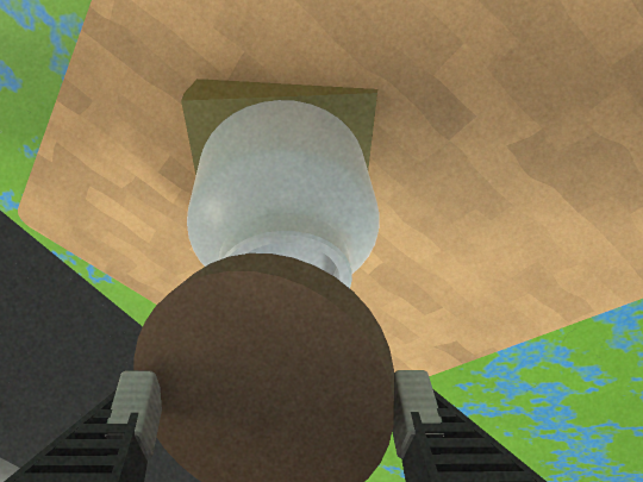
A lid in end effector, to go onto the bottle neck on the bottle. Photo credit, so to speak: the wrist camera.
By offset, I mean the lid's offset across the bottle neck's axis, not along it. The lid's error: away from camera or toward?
Toward the camera.
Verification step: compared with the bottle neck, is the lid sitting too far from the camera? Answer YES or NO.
NO
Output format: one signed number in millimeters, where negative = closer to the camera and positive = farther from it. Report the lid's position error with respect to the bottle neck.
-33
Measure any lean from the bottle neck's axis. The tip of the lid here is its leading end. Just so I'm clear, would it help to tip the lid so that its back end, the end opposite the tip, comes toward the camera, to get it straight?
No
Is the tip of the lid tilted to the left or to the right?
The tip is tilted to the right.
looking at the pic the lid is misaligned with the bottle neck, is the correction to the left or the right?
to the right
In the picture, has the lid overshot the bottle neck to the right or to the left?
It has overshot to the left.
